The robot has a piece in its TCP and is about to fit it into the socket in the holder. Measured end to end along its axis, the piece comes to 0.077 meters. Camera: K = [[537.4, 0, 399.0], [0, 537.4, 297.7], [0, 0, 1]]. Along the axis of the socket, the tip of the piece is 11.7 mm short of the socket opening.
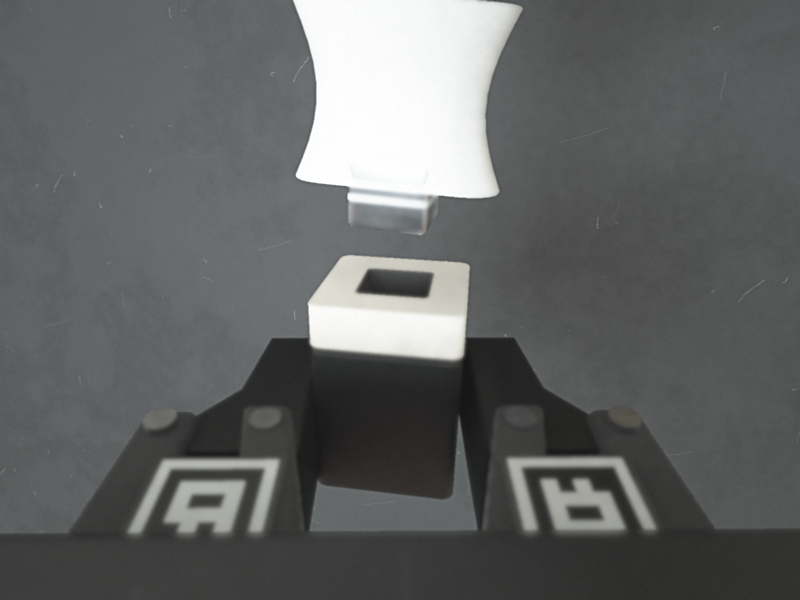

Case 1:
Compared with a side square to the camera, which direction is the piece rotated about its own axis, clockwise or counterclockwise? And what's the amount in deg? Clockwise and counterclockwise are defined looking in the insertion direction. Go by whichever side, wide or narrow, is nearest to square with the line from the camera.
12.3° clockwise
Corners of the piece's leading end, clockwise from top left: [348, 226], [369, 209], [435, 216], [423, 234]
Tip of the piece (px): [394, 221]
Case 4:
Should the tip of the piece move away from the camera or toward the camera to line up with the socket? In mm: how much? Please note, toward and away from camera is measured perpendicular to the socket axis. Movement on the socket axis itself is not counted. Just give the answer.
4 mm away
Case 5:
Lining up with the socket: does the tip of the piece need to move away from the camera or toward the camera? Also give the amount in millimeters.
4 mm away
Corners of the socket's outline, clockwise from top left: [368, 267], [434, 272], [428, 298], [353, 293]
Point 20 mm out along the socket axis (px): [398, 162]
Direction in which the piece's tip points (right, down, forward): [-0.06, 0.92, 0.39]
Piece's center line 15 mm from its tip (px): [399, 118]
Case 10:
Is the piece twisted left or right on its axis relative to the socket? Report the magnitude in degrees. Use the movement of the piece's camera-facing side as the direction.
4.6° left
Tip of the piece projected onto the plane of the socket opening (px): [393, 291]
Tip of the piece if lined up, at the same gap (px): [397, 214]
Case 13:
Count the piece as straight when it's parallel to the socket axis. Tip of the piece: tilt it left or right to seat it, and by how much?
Right by 2.0°
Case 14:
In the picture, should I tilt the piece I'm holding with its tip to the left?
No
